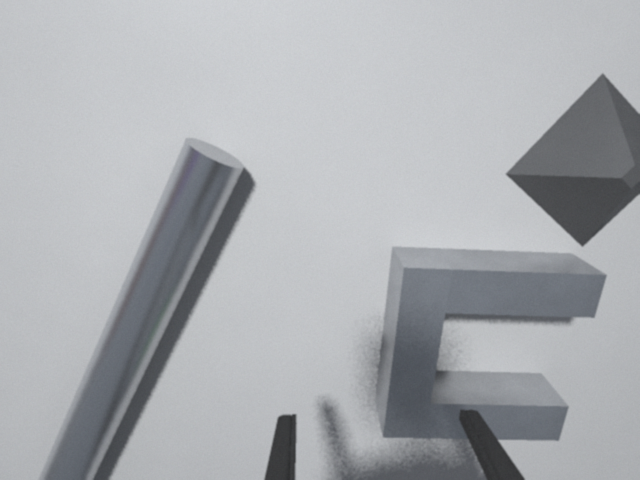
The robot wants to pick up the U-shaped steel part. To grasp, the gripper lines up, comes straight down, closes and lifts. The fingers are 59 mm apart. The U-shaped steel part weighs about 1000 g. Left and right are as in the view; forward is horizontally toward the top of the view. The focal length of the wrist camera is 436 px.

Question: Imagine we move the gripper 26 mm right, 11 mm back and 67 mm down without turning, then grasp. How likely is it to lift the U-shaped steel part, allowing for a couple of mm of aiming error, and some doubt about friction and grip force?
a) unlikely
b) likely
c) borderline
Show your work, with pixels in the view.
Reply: Open fingertips: (349, 340) and (462, 338)
Their height above the table: 5 mm
Way in: clear.
The fingers overlap it by 22 mm from their tips.
Width at the pads: 21 mm
Once gripped, the pads press on it head-on.
Weight: about 1000 g
Center of mass: (462, 345), 27 mm horizontally from the middle of where it's gripped
The pads can hold that.
Answer: b

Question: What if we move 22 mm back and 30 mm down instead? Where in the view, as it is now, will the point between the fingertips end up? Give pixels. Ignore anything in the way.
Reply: (366, 407)

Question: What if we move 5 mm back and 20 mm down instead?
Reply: (369, 390)
